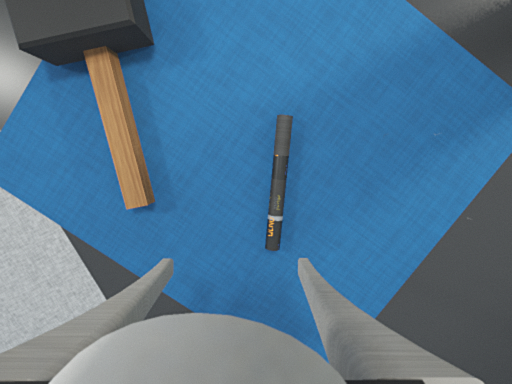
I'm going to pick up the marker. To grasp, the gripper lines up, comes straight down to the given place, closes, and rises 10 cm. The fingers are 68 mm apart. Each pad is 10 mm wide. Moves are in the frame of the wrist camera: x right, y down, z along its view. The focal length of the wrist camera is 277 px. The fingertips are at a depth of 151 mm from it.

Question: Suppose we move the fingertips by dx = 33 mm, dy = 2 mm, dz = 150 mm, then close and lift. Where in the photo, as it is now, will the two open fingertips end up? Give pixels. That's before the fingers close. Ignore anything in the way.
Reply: (244, 231) and (307, 231)

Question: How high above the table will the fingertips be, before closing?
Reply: 5 mm

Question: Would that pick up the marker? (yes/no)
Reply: yes

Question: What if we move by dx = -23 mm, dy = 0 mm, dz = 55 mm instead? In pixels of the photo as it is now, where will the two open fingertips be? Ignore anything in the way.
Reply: (164, 246) and (255, 246)

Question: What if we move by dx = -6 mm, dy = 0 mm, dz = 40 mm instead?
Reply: (182, 250) and (280, 250)
